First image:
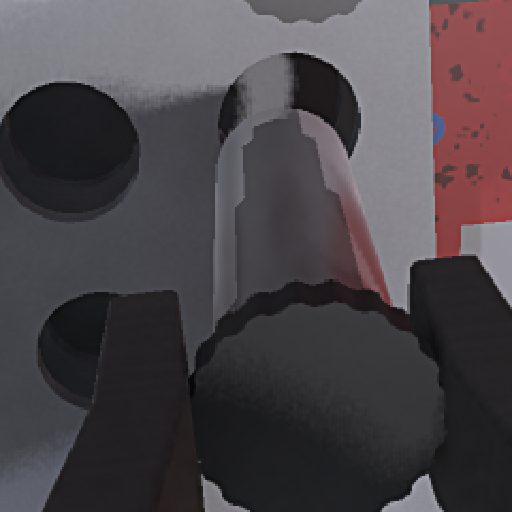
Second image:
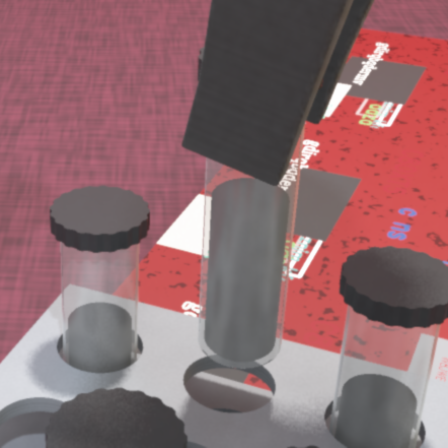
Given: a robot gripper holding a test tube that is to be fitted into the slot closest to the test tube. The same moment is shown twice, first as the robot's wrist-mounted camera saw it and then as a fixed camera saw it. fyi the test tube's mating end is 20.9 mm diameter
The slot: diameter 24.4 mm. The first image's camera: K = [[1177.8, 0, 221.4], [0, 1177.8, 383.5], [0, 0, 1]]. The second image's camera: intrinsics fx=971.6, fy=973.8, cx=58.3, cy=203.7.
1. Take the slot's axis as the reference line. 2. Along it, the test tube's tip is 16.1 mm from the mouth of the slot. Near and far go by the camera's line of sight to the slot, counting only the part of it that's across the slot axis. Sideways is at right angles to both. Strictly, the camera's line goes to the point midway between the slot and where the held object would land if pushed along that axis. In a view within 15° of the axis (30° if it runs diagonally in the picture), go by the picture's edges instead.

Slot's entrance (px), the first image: [289, 125]
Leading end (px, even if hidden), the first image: [282, 171]
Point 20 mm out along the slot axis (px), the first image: [305, 159]
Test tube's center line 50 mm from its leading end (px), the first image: [300, 300]
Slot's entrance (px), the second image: [229, 382]
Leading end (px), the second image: [239, 343]
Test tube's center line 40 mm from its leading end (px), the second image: [249, 211]
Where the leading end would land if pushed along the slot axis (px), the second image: [234, 392]
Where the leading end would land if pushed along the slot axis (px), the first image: [271, 143]
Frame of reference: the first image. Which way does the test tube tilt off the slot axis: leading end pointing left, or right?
Right
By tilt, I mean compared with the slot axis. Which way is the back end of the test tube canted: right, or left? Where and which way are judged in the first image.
It's canted left.
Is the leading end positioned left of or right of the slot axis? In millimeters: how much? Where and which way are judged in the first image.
Left, 4 mm
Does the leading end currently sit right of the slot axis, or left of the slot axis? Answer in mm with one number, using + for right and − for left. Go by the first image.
-4
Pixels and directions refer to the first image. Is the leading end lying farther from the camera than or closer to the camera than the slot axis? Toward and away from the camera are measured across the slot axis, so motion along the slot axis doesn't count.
Farther
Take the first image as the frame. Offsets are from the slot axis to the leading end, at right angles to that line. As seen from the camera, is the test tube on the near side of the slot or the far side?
far
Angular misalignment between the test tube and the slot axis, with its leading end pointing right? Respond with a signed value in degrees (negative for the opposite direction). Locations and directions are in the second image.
0
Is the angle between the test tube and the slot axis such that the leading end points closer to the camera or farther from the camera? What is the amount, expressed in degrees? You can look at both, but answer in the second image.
Farther, 4°
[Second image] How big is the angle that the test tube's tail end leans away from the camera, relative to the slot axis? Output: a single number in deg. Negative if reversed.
-4
